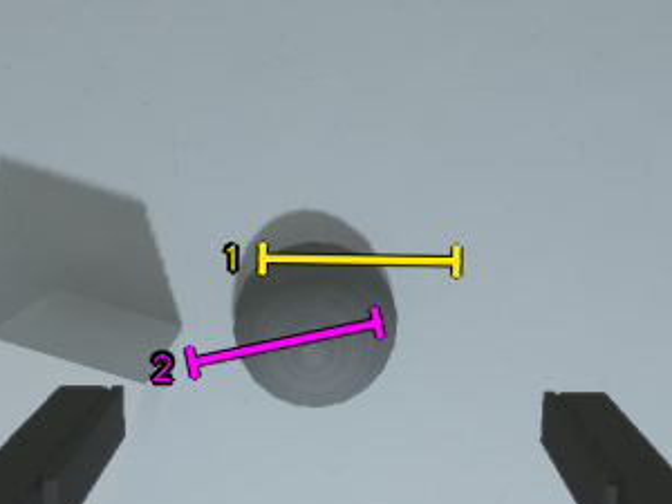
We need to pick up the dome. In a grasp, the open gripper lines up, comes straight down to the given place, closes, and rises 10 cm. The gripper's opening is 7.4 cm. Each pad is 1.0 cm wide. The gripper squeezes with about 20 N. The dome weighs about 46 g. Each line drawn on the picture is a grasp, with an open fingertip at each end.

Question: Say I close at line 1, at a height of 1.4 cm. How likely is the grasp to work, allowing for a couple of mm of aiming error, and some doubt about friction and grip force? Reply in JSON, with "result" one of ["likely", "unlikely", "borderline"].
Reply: {"result": "unlikely"}
